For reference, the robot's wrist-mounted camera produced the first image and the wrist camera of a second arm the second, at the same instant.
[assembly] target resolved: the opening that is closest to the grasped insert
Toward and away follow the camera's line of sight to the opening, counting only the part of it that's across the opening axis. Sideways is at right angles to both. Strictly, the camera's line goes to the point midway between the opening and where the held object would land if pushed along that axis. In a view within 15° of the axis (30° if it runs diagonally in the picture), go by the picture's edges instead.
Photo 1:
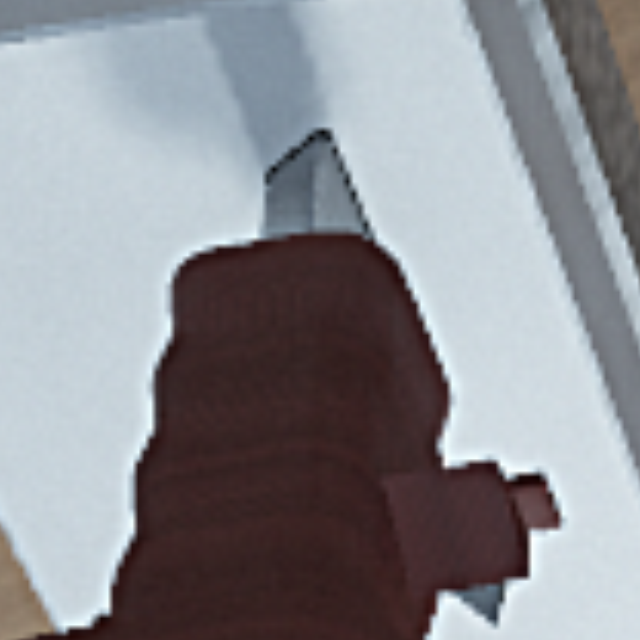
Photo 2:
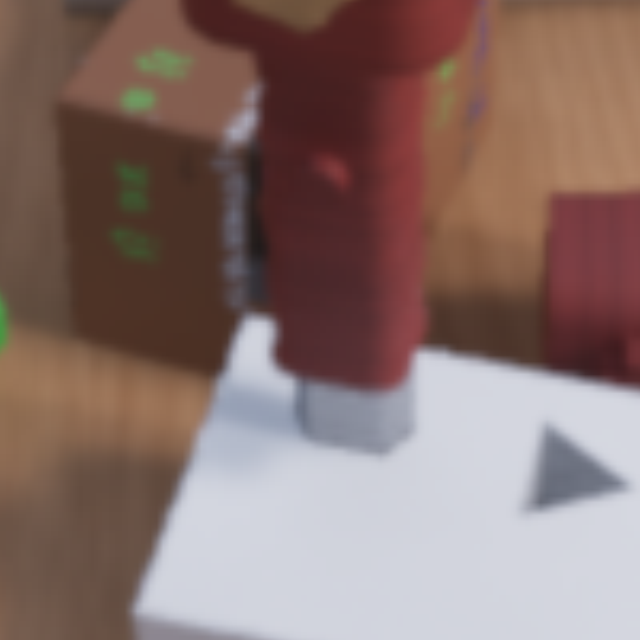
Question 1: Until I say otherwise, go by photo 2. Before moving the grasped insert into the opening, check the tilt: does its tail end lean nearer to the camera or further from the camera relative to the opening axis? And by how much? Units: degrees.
0°
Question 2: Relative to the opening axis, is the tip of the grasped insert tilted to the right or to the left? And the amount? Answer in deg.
0°
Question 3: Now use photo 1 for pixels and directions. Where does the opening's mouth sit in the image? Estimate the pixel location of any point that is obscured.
(328, 231)
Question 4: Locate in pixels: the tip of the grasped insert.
(328, 232)
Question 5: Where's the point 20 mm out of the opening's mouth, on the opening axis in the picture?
(308, 394)
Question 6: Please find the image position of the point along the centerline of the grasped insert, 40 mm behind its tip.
(284, 588)
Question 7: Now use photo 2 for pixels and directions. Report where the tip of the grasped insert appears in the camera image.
(351, 430)
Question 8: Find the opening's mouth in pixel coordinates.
(351, 431)
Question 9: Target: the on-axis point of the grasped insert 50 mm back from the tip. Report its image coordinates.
(340, 68)
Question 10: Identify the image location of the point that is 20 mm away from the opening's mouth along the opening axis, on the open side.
(347, 300)
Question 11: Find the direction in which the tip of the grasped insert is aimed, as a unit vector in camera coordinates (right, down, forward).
[-0.04, 0.62, 0.78]
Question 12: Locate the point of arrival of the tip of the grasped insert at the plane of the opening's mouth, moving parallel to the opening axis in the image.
(351, 431)
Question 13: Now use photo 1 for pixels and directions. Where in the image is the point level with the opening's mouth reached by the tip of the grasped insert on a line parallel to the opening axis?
(328, 231)
